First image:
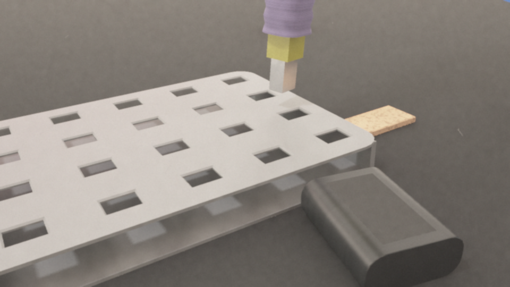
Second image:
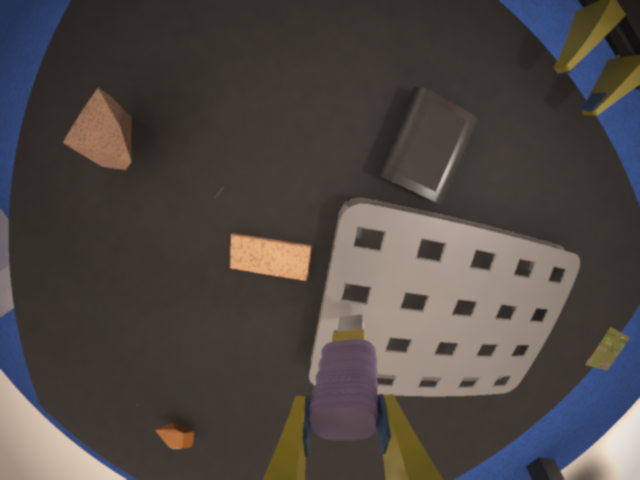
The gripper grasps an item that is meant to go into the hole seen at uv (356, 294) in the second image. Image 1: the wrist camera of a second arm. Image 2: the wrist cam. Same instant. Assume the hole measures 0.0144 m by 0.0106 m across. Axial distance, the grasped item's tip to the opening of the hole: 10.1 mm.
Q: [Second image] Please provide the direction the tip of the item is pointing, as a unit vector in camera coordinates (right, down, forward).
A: [0.12, -0.30, 0.95]

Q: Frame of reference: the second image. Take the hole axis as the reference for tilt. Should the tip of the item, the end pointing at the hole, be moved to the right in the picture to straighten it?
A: No

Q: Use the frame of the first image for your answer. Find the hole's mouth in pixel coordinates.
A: (294, 113)

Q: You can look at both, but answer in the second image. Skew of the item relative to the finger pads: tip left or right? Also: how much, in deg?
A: Right, 7°

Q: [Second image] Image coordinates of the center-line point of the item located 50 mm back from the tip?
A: (346, 387)

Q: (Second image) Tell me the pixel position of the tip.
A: (352, 321)

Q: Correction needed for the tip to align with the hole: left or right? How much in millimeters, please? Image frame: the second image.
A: Right, 3.9 mm

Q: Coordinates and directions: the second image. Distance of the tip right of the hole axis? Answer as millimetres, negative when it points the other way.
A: -3.9

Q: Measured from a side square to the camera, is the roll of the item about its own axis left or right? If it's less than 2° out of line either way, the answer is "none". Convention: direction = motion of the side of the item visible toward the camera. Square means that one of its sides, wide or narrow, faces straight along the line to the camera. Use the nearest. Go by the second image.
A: Left

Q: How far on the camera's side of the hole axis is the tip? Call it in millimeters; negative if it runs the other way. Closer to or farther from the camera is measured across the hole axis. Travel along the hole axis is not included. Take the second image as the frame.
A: -11.5

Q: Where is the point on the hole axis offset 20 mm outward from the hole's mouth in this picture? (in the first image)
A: (294, 78)

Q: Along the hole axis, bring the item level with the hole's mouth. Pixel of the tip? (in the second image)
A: (351, 312)

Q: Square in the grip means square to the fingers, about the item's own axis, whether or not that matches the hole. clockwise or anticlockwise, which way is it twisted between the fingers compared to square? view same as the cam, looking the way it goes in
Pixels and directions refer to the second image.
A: anticlockwise

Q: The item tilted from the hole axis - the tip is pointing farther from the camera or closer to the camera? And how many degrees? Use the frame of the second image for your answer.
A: Farther, 2°

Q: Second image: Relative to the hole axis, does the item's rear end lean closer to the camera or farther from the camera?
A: Closer

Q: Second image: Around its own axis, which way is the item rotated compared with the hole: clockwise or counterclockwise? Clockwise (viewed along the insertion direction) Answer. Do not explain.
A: Counterclockwise

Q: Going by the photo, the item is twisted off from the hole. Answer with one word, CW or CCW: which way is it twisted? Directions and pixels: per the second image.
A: CCW

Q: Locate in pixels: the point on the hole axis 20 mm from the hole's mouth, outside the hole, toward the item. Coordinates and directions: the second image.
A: (358, 313)

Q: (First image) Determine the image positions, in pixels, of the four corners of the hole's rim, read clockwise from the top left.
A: (277, 113), (299, 107), (310, 113), (288, 119)

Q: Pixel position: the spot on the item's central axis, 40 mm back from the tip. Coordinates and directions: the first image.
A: (288, 15)

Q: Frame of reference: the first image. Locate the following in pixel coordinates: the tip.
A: (282, 89)

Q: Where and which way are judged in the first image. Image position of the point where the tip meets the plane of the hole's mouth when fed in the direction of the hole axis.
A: (282, 106)
